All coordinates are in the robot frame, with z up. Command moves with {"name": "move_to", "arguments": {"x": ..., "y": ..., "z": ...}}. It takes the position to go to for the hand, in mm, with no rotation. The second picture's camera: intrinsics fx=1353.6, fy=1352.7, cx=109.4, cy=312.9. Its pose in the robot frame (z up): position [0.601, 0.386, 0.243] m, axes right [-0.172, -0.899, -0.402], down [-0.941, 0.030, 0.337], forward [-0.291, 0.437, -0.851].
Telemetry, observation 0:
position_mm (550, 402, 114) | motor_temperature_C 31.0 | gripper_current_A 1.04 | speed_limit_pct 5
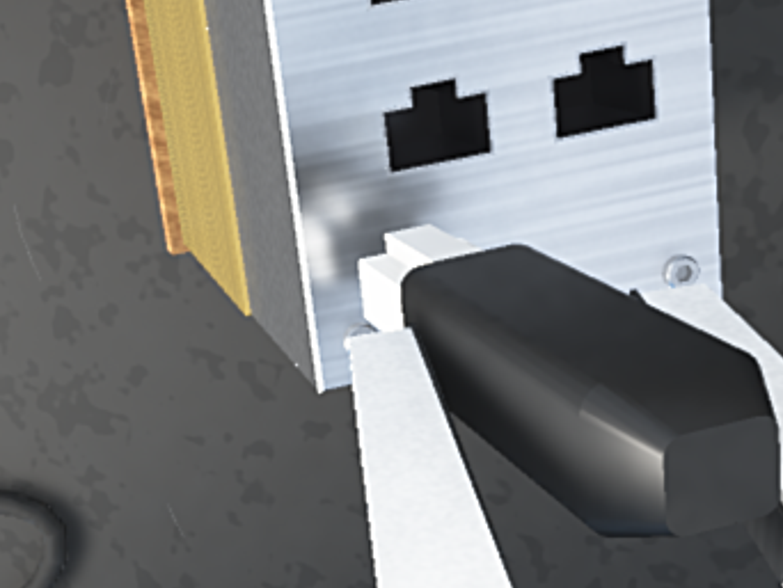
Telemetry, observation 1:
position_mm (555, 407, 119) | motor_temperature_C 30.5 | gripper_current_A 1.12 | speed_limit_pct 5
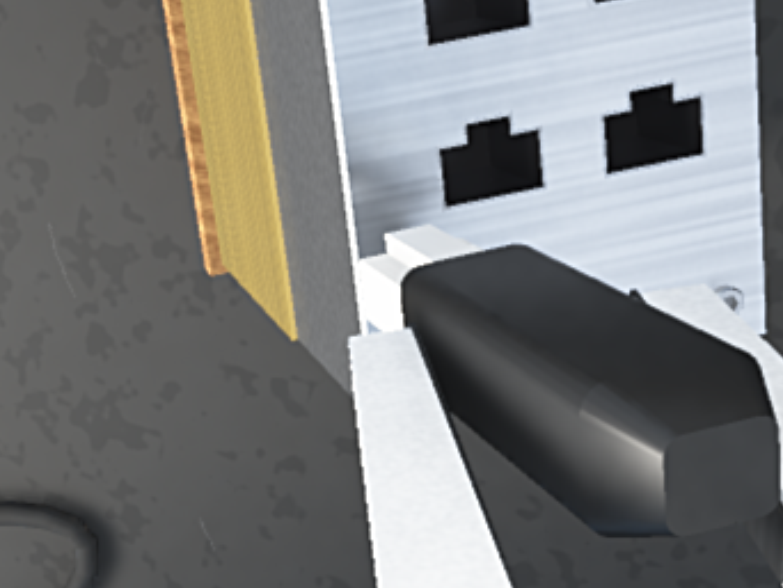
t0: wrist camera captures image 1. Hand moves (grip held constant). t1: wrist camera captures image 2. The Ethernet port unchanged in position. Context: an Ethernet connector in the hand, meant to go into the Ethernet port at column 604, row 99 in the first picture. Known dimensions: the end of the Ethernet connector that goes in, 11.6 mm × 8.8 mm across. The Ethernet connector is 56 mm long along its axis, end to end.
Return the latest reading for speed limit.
5%

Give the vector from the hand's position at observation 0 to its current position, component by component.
(5, 5, 5)
